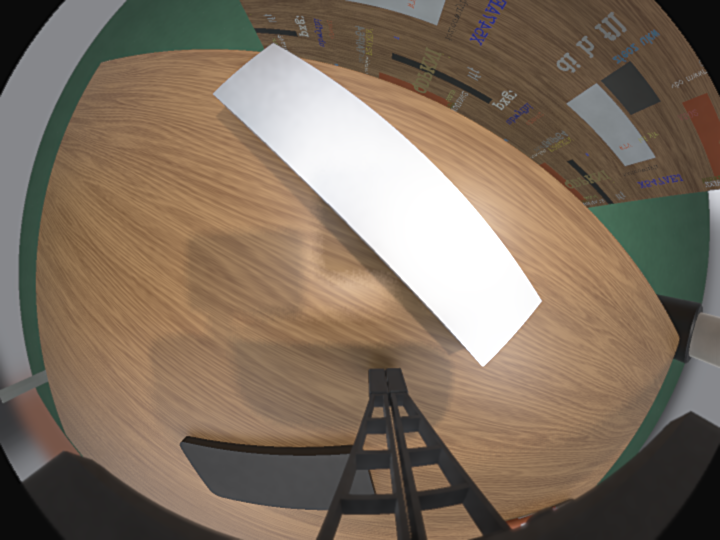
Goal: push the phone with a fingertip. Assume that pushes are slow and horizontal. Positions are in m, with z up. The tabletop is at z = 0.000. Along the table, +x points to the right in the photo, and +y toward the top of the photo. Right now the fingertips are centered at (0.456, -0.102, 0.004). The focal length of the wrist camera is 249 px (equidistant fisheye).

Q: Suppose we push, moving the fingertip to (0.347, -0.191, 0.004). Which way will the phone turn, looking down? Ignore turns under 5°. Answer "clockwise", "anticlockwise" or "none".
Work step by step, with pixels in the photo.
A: The push goes from (384, 375) to (225, 463).
In the photo, it goes mostly left.
The center of mass is at (271, 480).
The push's line passes above the center of mass.
Pushing left, above the center of mass, turns it counterclockwise.
Answer: anticlockwise
